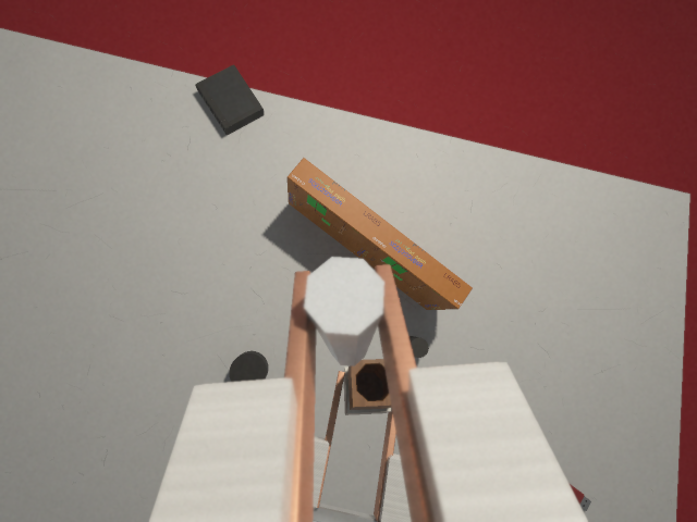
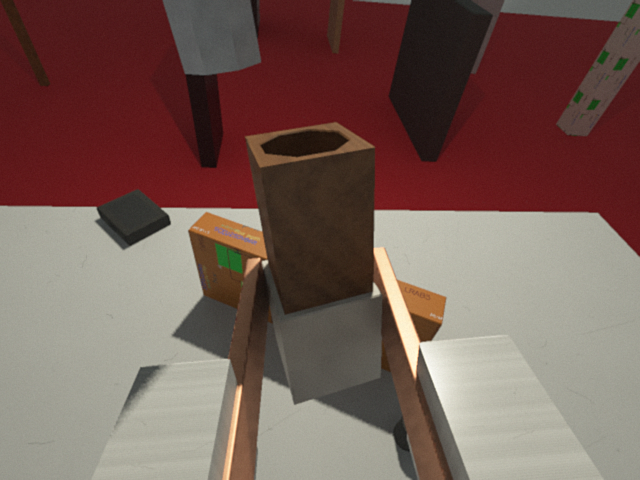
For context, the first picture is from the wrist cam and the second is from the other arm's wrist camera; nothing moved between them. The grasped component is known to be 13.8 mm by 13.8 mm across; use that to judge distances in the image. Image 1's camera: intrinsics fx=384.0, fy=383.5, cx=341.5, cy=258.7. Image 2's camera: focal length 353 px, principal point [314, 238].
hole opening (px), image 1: [374, 382]
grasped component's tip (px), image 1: [348, 348]
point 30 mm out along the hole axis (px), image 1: [382, 372]
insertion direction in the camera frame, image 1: [-0.03, 0.40, 0.91]
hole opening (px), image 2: [303, 141]
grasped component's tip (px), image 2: [223, 64]
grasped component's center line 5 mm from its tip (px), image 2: [216, 34]
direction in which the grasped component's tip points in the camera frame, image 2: [0.11, 0.79, 0.60]
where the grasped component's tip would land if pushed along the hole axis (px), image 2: [237, 134]
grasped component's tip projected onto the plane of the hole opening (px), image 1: [347, 354]

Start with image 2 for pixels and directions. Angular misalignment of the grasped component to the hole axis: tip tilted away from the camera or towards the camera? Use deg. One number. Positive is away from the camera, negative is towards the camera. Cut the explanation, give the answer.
5

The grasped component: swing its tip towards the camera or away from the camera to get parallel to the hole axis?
towards

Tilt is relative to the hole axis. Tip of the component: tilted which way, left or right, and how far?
2° to the right

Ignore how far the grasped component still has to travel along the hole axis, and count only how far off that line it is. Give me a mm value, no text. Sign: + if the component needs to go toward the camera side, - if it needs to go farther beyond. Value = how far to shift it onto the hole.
10.8

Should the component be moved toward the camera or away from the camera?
toward the camera

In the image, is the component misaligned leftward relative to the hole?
Yes

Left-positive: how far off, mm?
12.5 mm
